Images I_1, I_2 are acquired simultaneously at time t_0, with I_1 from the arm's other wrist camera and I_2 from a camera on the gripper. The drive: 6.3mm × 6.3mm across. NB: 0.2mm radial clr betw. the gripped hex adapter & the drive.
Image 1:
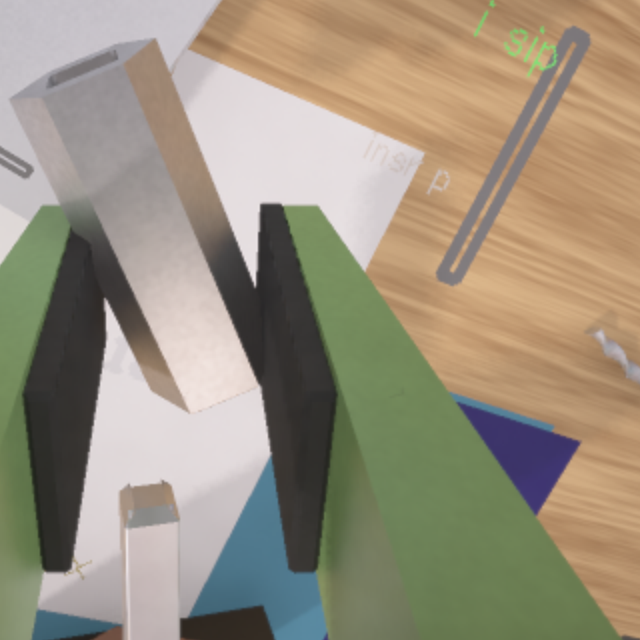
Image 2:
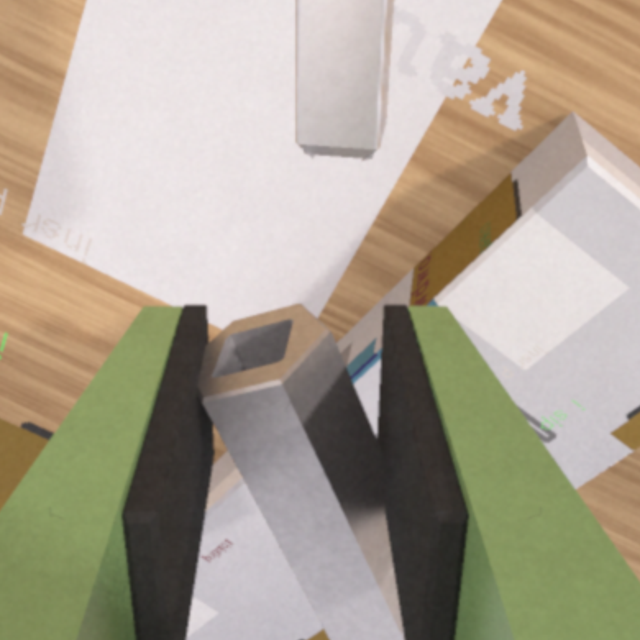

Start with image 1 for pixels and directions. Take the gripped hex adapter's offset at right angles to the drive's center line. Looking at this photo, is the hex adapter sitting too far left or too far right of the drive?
It's sitting too far right.
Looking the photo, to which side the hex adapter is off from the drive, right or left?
Right
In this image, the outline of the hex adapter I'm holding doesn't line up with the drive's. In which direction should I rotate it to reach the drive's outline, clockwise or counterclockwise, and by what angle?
Counterclockwise, 4°.
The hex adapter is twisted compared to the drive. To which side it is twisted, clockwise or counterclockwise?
Clockwise
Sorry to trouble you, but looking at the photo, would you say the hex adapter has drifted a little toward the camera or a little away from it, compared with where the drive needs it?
toward
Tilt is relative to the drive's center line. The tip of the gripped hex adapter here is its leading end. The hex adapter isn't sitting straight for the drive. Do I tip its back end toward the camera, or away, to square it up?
Away
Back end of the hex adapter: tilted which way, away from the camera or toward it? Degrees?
Toward the camera, 5°
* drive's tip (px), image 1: [148, 495]
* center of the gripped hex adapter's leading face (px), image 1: [214, 367]
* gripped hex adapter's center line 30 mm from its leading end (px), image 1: [100, 110]
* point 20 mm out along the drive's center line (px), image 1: [146, 340]
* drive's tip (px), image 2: [341, 147]
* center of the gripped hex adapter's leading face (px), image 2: [253, 347]
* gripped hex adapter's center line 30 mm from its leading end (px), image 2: [364, 577]
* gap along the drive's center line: 18 mm
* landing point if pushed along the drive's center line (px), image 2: [247, 157]
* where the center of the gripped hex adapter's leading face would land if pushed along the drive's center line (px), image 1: [212, 507]
